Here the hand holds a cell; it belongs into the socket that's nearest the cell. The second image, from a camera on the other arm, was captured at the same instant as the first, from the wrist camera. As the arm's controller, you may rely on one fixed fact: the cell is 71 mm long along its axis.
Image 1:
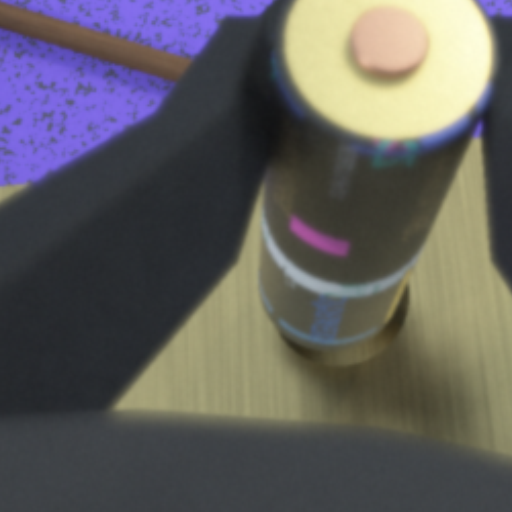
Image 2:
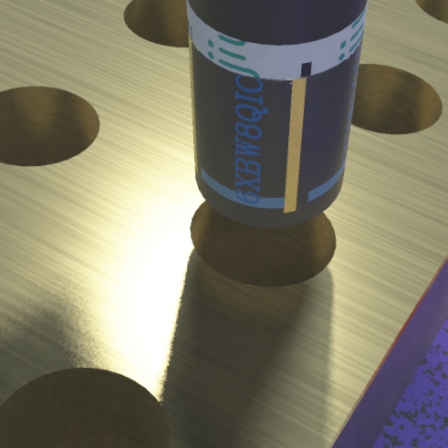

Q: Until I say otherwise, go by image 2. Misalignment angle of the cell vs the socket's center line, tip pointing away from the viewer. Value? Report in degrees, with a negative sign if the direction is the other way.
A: 7

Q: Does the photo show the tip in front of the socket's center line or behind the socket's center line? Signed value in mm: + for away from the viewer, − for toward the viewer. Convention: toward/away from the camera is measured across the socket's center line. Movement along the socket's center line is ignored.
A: 1.2

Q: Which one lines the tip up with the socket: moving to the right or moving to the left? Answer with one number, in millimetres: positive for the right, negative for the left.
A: 0.5

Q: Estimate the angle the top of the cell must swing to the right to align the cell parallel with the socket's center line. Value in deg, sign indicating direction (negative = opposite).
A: 4

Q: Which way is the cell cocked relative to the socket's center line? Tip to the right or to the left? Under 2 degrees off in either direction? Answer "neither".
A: right
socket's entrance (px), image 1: (339, 296)
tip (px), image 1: (329, 281)
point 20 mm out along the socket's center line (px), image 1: (330, 253)
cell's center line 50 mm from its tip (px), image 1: (365, 137)
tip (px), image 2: (268, 173)
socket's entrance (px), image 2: (263, 233)
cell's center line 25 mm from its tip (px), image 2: (275, 29)
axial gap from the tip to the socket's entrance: 10.6 mm
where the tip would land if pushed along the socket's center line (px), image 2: (260, 227)
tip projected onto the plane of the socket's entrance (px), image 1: (334, 302)

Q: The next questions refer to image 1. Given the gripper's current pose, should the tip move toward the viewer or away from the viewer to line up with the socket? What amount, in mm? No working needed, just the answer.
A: away, 0.8 mm

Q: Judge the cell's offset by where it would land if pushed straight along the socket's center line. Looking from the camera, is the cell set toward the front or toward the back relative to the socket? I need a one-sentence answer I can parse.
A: It is set toward the front.
